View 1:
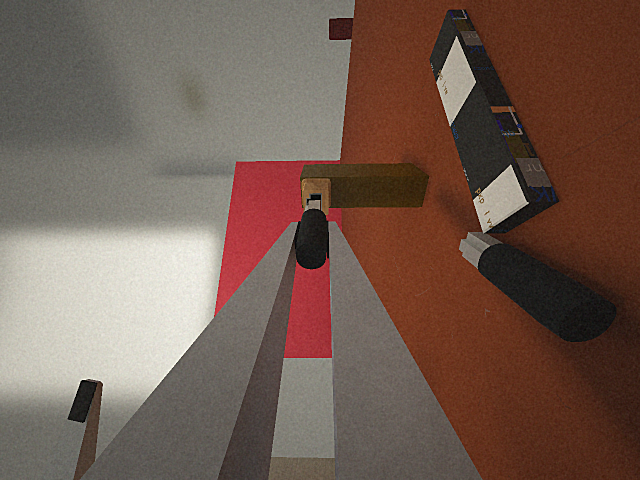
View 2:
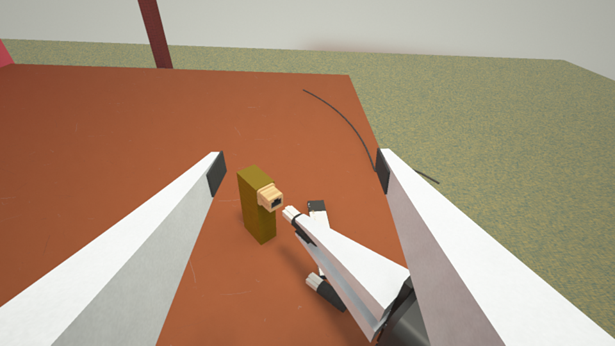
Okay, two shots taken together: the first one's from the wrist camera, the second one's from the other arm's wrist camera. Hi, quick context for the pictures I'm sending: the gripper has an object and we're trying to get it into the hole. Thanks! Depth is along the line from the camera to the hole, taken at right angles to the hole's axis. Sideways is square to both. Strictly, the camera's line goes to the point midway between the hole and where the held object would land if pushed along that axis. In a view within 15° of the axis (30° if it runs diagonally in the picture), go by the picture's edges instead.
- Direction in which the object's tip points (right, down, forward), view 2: [-0.66, -0.49, 0.57]
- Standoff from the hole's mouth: 14.7 mm
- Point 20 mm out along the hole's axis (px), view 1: (314, 216)
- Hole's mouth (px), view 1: (315, 202)

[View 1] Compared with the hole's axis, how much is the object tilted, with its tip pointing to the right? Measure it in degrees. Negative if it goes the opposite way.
0

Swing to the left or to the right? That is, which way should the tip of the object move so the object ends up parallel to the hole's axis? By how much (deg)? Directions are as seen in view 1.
0°
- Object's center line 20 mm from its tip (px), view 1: (313, 224)
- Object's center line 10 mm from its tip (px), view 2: (293, 216)

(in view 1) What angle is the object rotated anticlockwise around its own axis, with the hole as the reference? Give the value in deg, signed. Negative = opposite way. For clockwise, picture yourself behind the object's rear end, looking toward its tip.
1
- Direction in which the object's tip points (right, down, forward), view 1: [0.02, -0.52, 0.85]

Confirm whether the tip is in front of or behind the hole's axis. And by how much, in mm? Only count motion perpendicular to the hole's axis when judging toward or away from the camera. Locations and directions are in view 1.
2.0 mm in front

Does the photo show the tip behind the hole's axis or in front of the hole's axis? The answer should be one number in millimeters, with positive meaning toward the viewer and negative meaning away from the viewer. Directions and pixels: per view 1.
2.0
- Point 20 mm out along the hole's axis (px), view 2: (288, 214)
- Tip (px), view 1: (315, 209)
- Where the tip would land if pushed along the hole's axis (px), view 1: (315, 200)
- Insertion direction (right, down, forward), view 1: [0.02, -0.52, 0.85]
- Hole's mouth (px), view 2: (276, 203)
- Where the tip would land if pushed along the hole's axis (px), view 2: (277, 202)
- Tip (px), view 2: (286, 210)
